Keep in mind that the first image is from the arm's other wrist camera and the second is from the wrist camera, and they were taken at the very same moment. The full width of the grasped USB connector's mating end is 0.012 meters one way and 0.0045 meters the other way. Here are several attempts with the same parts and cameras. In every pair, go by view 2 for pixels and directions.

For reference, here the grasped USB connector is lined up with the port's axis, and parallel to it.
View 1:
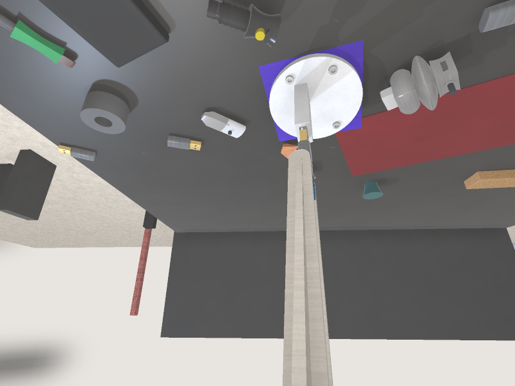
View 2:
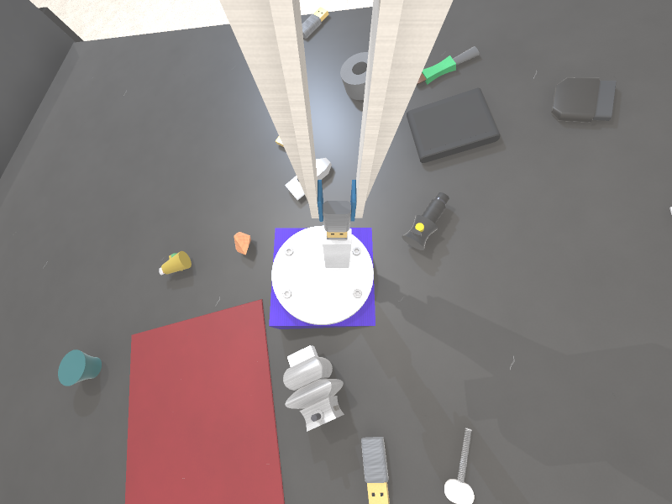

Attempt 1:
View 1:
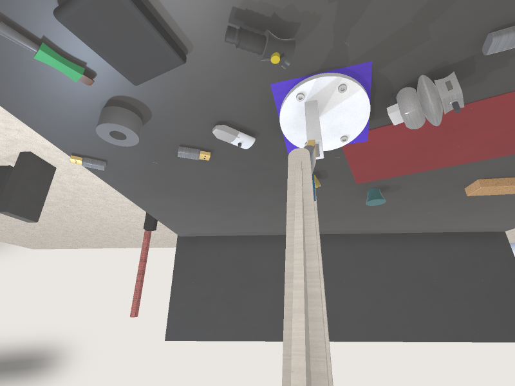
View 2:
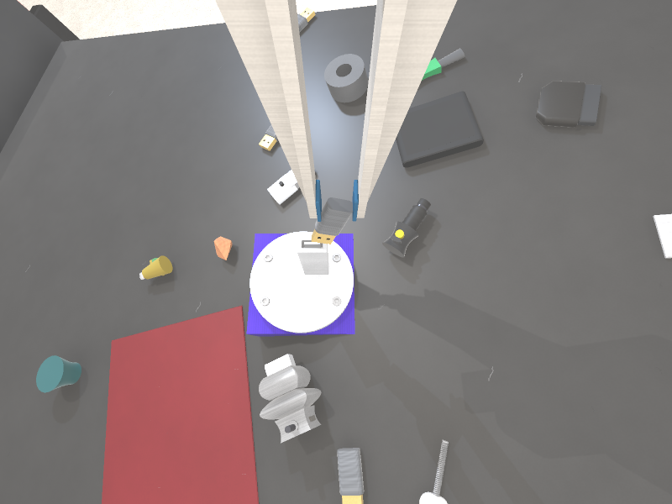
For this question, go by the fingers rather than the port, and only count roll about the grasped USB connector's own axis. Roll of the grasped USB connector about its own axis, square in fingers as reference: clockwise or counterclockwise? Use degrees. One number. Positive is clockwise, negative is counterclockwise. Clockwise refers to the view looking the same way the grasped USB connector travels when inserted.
-2
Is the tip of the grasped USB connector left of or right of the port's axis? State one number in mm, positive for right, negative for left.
5.8
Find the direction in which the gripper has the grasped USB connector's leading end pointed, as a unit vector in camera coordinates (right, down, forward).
[-0.31, 0.47, 0.83]

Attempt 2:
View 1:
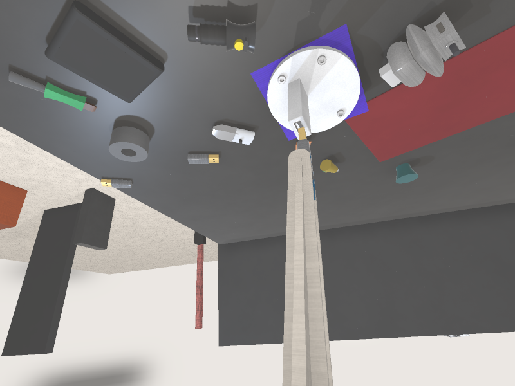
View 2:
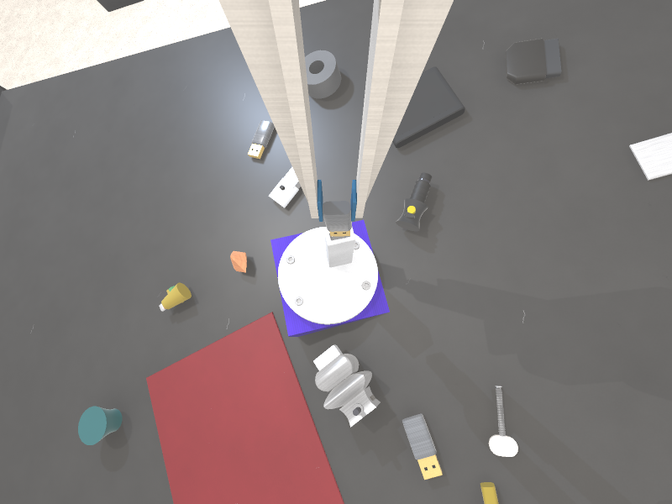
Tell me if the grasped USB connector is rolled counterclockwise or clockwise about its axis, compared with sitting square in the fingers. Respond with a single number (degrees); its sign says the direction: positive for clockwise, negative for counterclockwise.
0
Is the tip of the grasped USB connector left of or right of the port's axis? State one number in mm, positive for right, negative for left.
0.3
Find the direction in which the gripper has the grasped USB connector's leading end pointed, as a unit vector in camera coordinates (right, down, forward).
[0.07, 0.30, 0.95]

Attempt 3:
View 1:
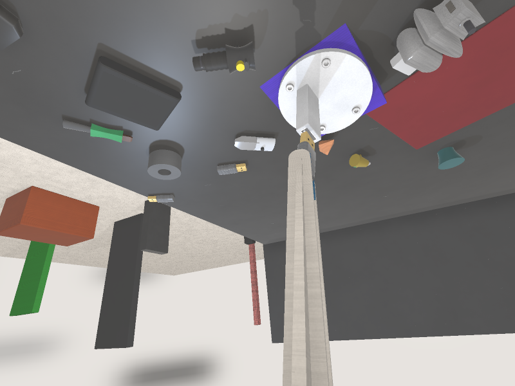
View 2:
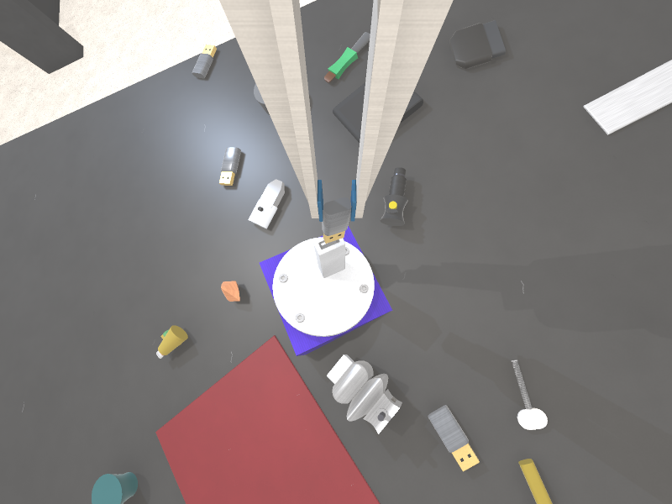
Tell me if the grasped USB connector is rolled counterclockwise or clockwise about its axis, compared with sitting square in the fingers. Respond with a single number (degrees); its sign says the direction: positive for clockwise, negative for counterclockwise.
-22
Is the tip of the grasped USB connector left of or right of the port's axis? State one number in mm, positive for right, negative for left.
2.9
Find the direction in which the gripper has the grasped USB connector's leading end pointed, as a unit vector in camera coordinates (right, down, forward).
[-0.07, 0.41, 0.91]
